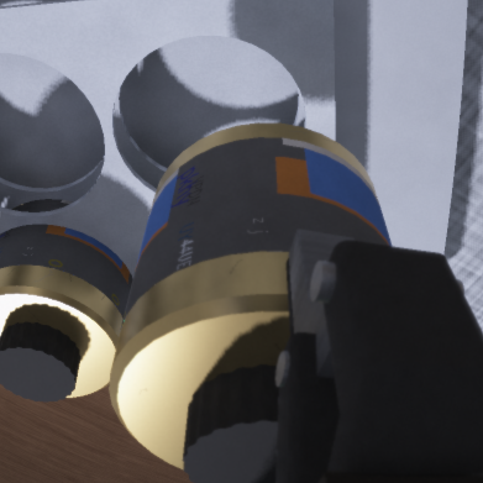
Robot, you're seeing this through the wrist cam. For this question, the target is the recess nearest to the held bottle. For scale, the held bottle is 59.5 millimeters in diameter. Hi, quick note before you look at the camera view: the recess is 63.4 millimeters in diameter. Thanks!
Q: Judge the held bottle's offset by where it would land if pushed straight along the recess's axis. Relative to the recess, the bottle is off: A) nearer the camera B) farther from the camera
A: B

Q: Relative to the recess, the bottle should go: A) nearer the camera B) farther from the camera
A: A

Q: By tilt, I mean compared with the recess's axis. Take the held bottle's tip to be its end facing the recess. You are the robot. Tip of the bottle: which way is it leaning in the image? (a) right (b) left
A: a

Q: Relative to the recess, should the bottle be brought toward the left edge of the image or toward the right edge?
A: It should be brought toward the left edge.

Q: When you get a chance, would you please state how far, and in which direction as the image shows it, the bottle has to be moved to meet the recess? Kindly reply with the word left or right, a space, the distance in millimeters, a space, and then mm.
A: left 14.4 mm
